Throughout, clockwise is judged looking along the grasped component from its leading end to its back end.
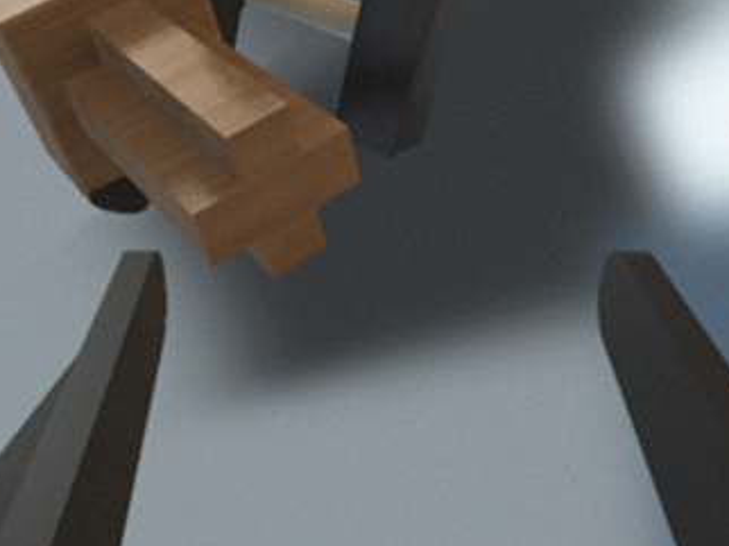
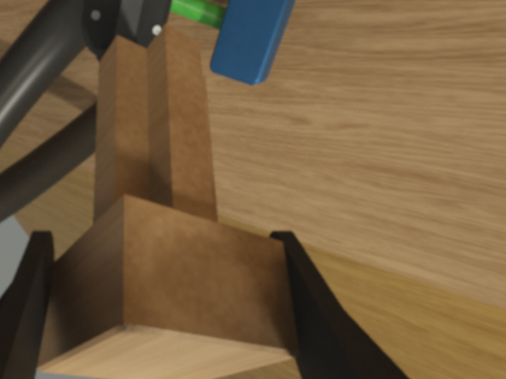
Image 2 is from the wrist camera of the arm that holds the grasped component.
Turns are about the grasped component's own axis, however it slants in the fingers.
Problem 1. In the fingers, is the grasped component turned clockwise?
No
